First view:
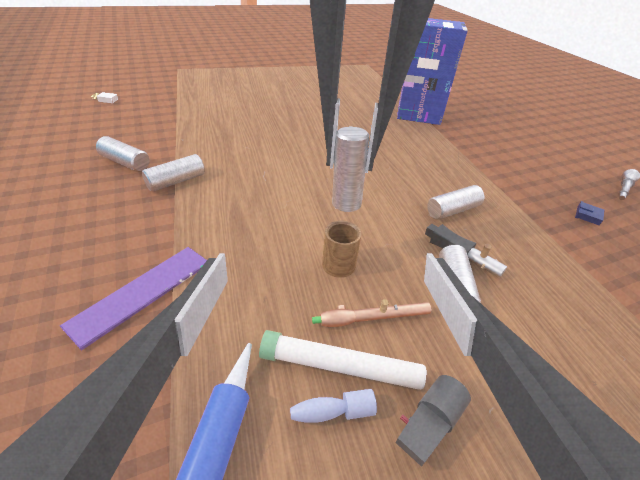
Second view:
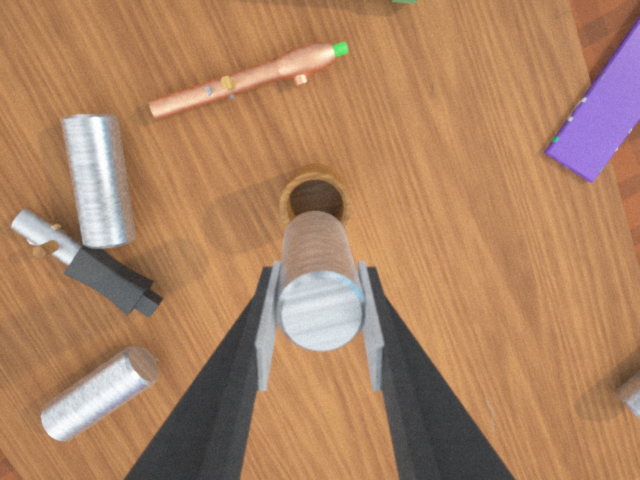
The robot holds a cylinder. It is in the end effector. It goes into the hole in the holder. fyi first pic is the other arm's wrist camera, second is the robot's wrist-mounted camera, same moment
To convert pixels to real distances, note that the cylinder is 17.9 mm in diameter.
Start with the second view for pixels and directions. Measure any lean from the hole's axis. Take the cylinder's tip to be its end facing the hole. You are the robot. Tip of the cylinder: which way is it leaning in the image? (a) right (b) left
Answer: b

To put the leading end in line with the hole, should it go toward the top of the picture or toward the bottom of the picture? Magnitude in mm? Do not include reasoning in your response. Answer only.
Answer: up, 6 mm

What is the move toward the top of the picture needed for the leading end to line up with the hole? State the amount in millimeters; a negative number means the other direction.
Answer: 6

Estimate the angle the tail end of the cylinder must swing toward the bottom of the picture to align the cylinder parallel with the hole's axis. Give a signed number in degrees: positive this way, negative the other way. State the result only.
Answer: -4
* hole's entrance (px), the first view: [343, 232]
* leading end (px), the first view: [346, 204]
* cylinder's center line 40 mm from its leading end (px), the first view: [351, 141]
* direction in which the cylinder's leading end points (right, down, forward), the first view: [-0.04, 0.80, 0.60]
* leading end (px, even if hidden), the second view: [314, 240]
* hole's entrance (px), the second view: [315, 208]
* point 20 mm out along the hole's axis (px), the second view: [314, 221]
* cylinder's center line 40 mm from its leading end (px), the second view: [320, 303]
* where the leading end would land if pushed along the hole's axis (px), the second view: [315, 227]
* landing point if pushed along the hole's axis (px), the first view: [344, 225]

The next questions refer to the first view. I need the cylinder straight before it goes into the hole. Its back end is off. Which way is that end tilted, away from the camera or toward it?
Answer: Away from the camera.

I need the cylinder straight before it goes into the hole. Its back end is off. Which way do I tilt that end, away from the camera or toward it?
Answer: Toward the camera.
